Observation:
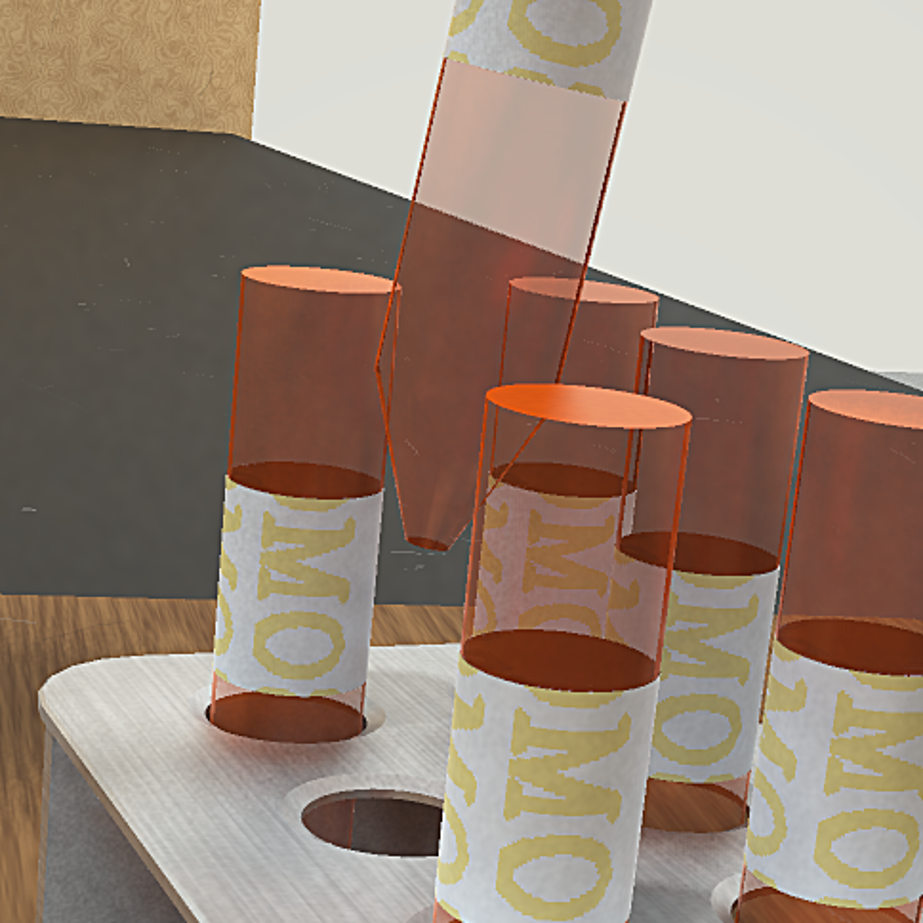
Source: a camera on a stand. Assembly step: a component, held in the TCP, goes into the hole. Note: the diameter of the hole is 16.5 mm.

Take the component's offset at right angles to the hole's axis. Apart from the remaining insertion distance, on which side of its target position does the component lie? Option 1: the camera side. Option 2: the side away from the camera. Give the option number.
1
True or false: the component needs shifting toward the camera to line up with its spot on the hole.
False
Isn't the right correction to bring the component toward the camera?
No
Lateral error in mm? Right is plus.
0.8 mm
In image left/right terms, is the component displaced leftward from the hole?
No
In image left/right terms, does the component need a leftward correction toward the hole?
Yes
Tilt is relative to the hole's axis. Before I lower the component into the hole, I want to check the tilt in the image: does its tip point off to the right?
No
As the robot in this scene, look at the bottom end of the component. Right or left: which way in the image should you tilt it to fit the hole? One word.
right
